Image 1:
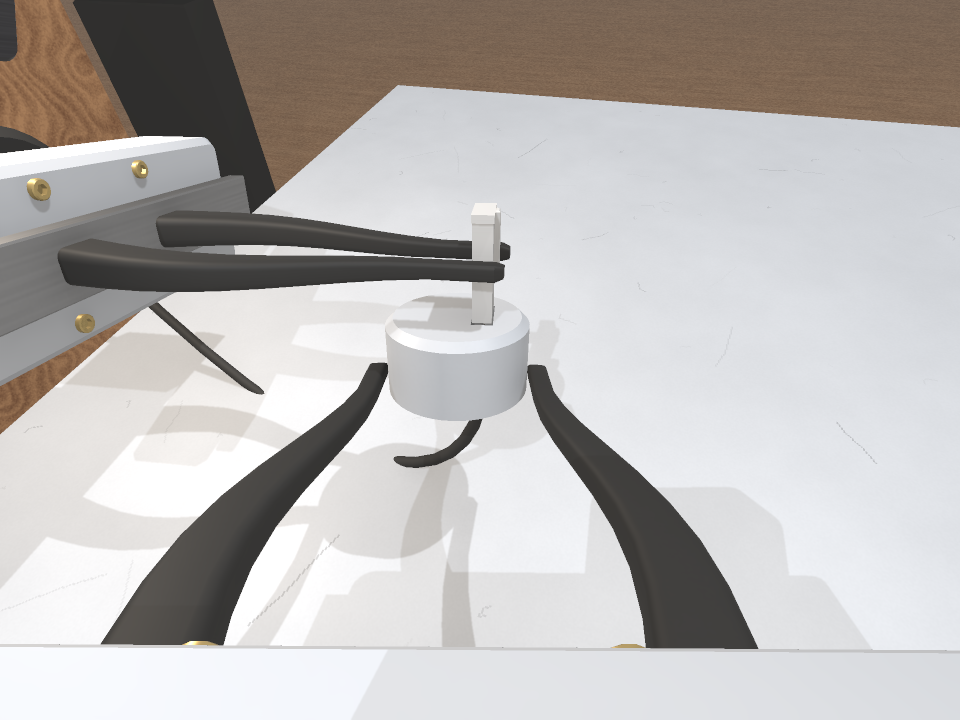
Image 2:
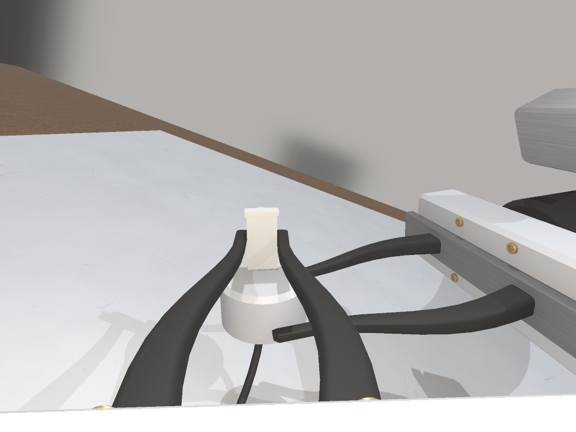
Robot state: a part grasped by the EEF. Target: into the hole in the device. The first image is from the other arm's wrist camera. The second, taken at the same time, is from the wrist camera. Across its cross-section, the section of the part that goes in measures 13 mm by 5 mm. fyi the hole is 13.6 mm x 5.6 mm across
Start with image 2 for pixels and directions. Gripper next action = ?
It's lined up and straight, so push it straight in.
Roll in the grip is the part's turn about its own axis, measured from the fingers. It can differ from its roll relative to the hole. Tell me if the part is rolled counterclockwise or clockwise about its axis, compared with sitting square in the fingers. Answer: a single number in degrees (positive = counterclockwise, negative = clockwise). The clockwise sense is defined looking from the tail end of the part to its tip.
4
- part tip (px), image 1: (483, 314)
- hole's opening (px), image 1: (483, 315)
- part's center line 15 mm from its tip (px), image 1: (483, 259)
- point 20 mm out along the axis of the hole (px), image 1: (484, 239)
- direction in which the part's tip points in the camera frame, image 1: [-0.01, 0.89, 0.45]
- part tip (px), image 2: (262, 267)
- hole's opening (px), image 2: (262, 267)
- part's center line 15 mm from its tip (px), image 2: (261, 236)
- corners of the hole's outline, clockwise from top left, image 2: (247, 265), (276, 264), (277, 269), (247, 271)
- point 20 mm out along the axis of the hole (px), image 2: (261, 226)
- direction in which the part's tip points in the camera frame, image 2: [-0.01, 0.95, 0.32]
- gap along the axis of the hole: 0.2 mm
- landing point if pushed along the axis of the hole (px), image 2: (262, 267)
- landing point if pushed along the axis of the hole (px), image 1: (483, 315)
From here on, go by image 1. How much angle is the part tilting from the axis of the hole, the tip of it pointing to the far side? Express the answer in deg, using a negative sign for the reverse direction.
0
